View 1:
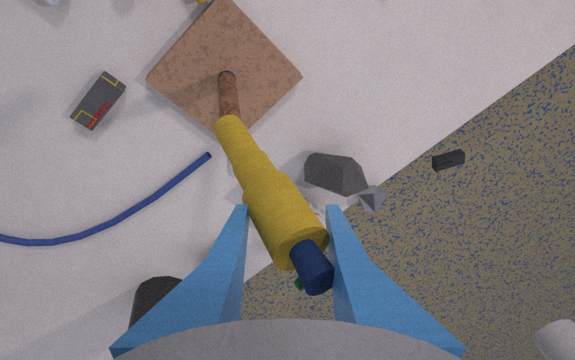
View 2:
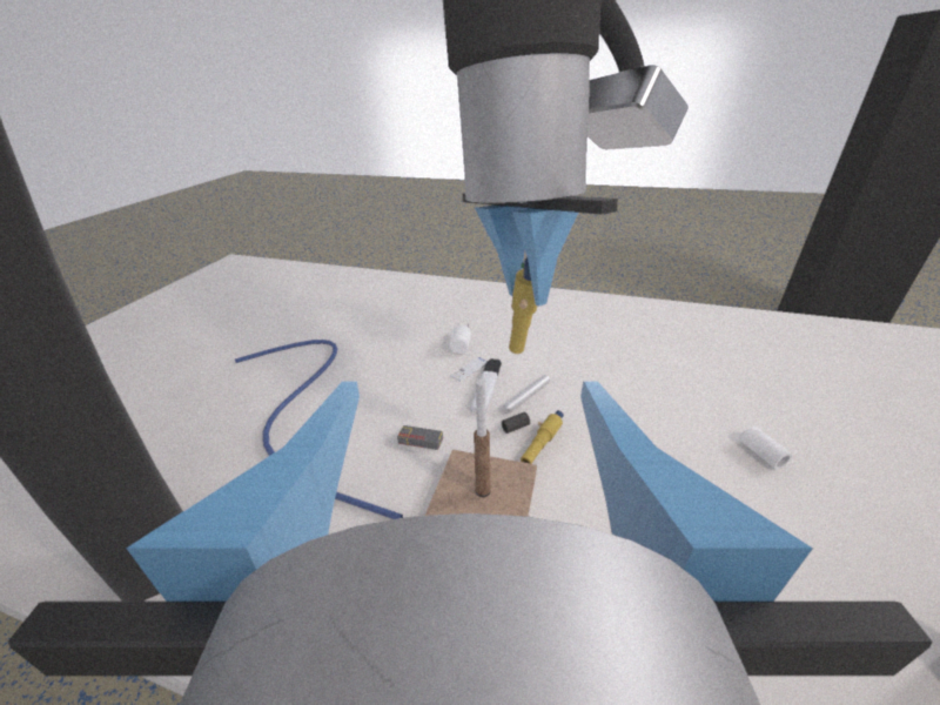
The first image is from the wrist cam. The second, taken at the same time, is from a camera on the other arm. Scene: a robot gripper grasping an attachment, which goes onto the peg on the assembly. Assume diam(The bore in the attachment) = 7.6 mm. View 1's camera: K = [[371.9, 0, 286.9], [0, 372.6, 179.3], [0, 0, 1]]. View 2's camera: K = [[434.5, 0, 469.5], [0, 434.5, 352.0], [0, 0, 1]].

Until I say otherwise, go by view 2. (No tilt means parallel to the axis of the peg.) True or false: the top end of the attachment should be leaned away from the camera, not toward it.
True
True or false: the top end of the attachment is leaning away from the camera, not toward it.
False
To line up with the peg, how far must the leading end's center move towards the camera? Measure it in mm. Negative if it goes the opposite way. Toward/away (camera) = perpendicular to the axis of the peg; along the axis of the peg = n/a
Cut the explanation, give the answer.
18.6
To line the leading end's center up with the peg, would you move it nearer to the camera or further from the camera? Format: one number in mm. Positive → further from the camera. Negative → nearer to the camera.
-18.6
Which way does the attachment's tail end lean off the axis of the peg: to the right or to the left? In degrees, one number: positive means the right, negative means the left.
5.0
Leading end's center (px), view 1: (227, 127)
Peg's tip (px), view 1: (235, 171)
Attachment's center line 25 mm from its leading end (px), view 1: (250, 164)
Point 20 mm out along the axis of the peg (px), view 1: (237, 198)
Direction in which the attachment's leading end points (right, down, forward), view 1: [-0.42, -0.60, 0.69]
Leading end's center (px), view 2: (516, 348)
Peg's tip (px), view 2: (480, 381)
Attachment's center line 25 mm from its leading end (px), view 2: (521, 323)
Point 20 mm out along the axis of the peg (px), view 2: (479, 357)
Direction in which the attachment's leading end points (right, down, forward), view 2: [-0.04, 0.65, 0.76]
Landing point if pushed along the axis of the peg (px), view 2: (515, 365)
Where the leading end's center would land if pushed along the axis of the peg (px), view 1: (226, 110)
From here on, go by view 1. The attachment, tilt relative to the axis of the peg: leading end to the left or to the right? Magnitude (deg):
Left, 15.3°
